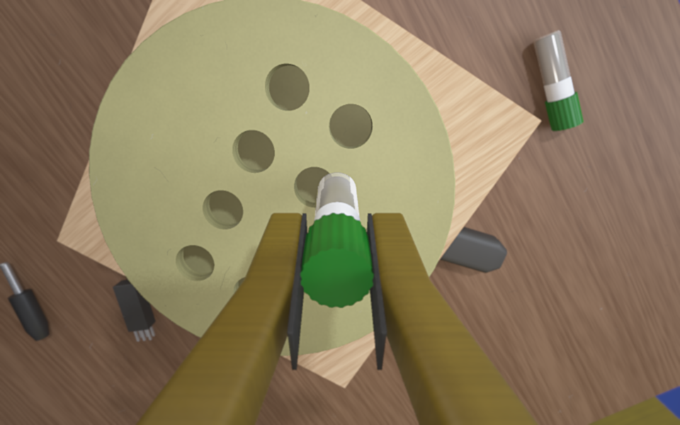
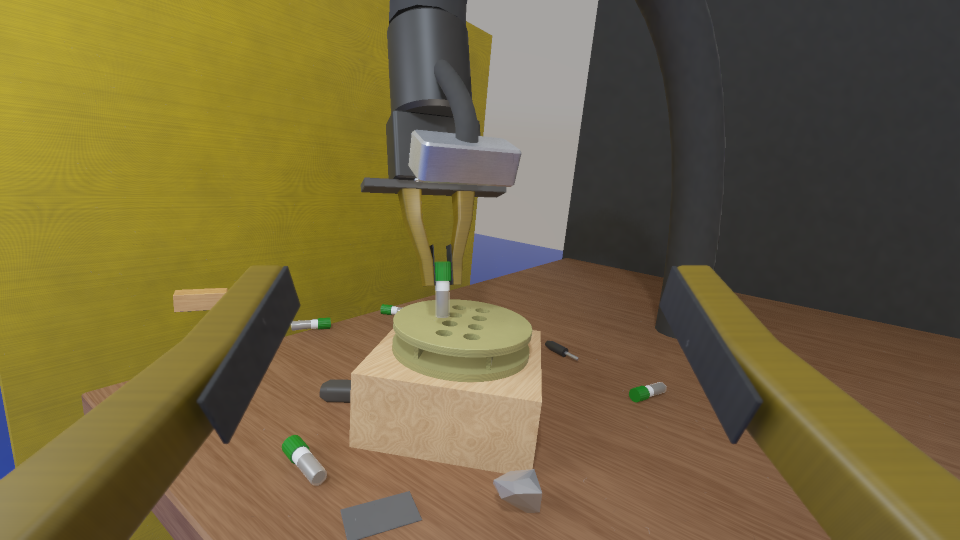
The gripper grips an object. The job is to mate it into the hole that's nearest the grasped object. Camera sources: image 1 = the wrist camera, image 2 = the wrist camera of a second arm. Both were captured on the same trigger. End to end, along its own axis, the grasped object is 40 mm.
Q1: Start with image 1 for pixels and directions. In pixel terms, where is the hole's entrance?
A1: [314, 187]
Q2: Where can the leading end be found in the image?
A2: [337, 188]
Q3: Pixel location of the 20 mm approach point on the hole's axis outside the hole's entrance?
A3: [307, 205]
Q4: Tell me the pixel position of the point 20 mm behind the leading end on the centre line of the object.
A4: [337, 224]
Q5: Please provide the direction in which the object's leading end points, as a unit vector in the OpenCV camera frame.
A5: [0.00, -0.45, 0.89]
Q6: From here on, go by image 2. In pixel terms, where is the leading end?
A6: [442, 316]
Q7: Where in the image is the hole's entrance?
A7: [449, 323]
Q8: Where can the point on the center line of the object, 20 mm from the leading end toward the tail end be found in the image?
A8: [442, 289]
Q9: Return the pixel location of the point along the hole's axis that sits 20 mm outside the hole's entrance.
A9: [451, 297]
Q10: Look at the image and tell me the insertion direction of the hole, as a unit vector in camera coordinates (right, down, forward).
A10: [-0.09, 0.97, 0.23]
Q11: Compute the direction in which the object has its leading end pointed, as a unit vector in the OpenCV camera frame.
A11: [0.00, 1.00, 0.08]
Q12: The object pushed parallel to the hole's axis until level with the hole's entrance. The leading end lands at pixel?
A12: [441, 324]
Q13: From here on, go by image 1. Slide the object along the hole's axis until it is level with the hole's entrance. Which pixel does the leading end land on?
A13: [337, 184]
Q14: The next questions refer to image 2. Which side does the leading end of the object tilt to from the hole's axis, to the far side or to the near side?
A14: near side
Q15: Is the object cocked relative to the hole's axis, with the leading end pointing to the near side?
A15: yes
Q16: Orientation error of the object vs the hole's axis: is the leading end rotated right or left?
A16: right
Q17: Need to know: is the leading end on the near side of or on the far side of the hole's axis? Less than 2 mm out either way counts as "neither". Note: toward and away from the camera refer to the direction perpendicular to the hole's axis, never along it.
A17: near side
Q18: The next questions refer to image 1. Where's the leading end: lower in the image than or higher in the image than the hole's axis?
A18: higher
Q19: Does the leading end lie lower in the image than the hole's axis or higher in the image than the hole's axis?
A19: higher
